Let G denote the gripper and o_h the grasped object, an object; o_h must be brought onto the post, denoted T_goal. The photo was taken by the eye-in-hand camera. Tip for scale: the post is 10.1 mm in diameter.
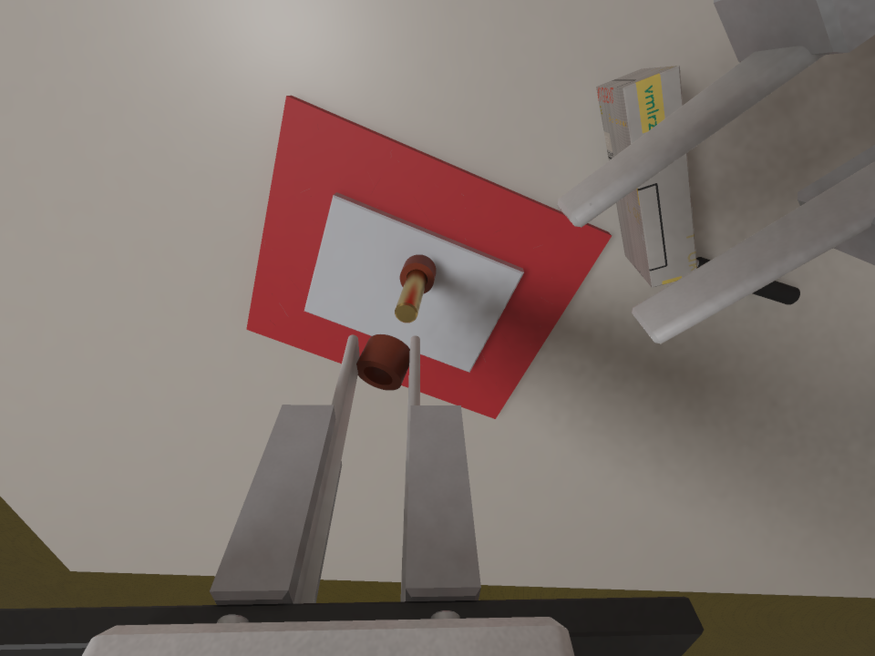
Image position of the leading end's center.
(390, 349)

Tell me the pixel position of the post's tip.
(405, 313)

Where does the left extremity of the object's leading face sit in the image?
(368, 340)

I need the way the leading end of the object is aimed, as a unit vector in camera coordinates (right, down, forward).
[0.29, -0.74, 0.61]

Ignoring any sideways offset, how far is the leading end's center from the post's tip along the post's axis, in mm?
29.5 mm

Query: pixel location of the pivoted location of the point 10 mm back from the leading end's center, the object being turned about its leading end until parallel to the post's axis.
(385, 365)

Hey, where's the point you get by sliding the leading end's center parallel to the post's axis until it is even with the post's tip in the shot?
(403, 311)

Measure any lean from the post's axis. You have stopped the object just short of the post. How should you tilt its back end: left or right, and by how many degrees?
Right, 6°

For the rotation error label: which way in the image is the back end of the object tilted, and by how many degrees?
Left, 6°

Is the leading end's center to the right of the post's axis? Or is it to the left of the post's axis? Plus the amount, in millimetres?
left, 1.4 mm

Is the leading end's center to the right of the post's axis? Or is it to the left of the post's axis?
left

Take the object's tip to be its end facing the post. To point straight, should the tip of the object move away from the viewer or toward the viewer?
away

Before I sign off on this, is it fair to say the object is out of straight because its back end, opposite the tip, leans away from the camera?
Yes

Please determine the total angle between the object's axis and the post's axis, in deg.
23°
